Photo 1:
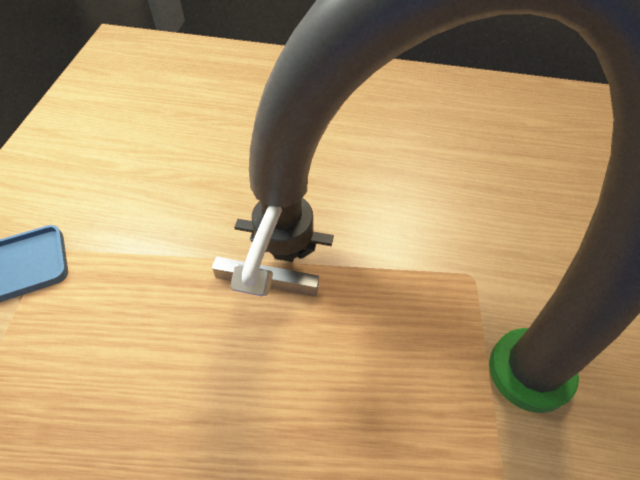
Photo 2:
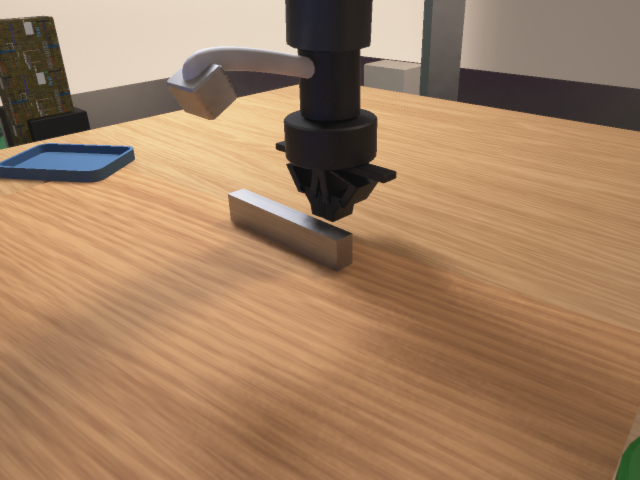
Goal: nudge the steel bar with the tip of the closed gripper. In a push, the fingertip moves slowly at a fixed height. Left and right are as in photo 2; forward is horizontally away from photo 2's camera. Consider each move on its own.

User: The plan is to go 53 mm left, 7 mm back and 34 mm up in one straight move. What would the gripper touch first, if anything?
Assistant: Nothing

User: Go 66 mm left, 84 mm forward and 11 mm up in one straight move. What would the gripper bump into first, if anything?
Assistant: Nothing

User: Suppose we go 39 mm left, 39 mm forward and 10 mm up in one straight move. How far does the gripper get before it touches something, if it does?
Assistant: All the way

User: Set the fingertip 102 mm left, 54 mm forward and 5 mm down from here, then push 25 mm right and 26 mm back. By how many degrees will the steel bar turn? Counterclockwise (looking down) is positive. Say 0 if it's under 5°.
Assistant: 0

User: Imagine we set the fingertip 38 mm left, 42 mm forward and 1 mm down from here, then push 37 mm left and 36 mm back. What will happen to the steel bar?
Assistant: It slides, and turns counterclockwise by about 30° (seen from above).

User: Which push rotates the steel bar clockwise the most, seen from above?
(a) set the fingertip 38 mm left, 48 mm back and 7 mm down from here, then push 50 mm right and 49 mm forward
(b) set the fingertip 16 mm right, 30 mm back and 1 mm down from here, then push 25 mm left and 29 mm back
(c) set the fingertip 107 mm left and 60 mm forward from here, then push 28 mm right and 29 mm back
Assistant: (b)

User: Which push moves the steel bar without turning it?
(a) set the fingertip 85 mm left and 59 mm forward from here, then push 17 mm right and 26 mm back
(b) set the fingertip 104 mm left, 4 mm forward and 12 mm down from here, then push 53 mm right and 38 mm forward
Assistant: (a)
